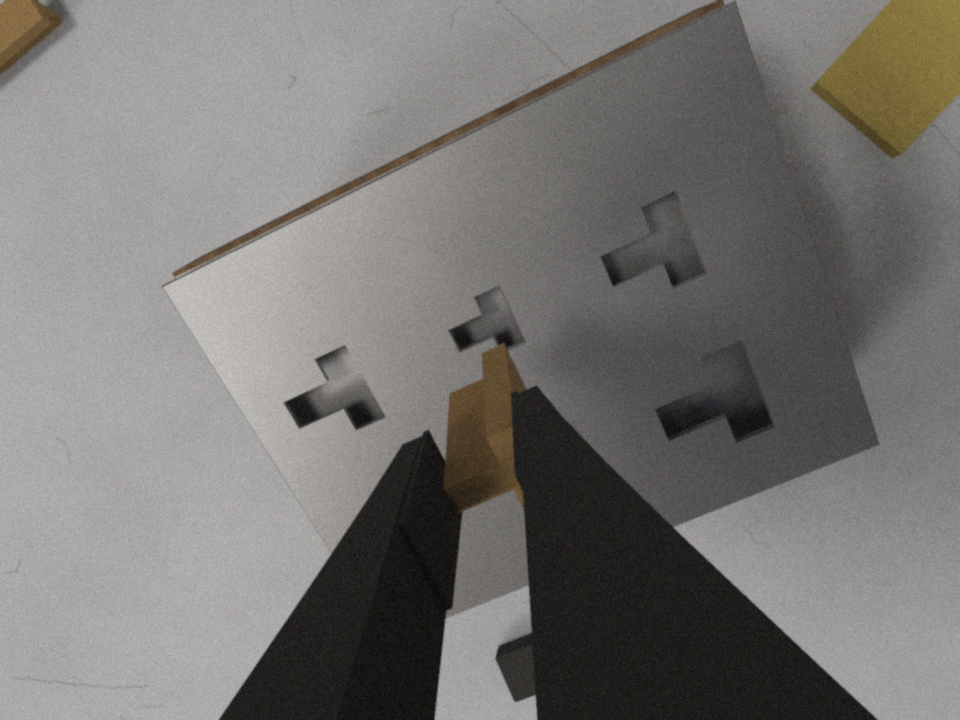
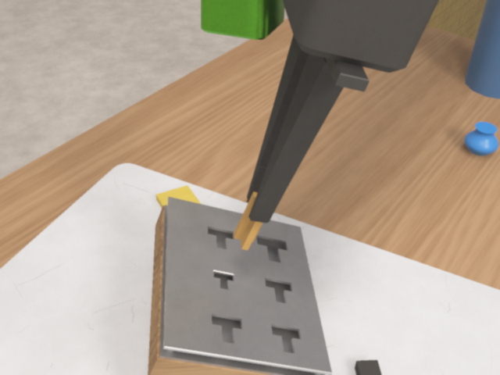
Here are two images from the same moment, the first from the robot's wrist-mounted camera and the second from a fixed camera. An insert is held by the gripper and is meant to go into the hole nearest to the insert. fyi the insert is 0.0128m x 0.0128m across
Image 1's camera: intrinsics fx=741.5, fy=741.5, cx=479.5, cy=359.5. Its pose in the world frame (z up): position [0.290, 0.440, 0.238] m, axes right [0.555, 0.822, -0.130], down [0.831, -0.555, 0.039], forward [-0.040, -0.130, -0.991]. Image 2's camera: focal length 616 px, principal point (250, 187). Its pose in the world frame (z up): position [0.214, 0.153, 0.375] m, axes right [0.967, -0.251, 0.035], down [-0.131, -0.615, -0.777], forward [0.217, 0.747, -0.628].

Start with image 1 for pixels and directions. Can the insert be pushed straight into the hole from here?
Yes. It's lined up and straight, so slide it straight in.
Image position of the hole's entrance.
(483, 328)
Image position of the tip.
(486, 386)
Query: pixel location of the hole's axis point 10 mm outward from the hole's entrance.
(484, 341)
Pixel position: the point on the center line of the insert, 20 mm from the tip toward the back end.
(489, 433)
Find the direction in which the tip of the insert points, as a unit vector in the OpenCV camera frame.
[-0.02, -0.33, 0.94]
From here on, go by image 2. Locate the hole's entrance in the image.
(224, 280)
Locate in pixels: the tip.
(243, 243)
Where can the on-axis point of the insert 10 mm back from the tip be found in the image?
(249, 232)
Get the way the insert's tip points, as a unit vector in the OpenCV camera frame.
[-0.35, 0.75, 0.56]
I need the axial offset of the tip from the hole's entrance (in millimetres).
35.3
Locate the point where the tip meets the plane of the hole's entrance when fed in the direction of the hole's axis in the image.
(224, 280)
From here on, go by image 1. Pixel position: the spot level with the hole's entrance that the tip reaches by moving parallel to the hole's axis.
(483, 329)
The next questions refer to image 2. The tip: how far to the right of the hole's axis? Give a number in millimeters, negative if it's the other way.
0.3
